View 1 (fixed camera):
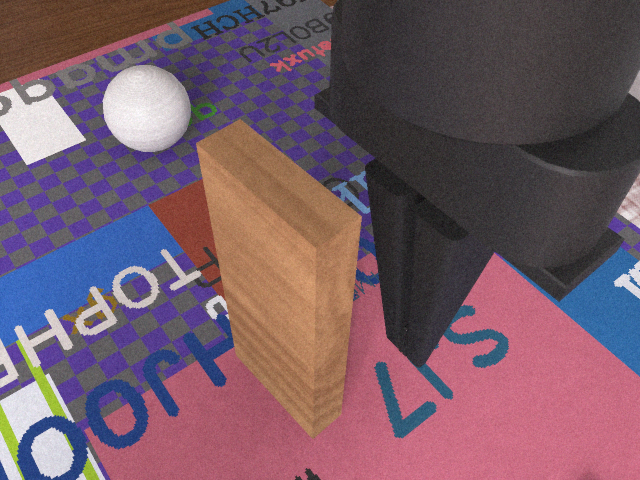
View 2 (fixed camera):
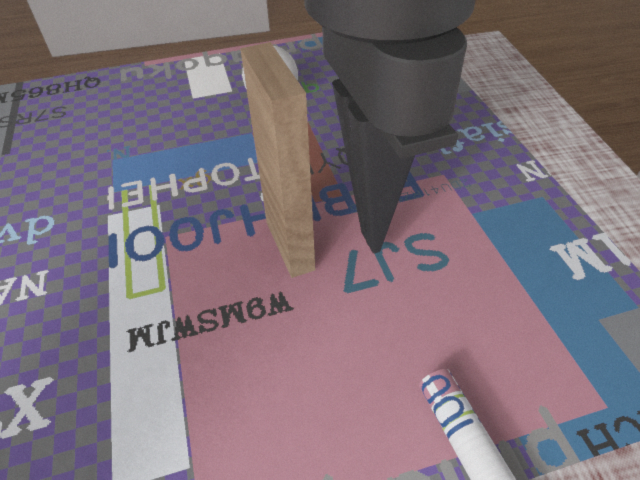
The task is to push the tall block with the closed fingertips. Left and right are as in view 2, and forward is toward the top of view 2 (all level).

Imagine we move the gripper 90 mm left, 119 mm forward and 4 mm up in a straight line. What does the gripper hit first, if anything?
The tall block
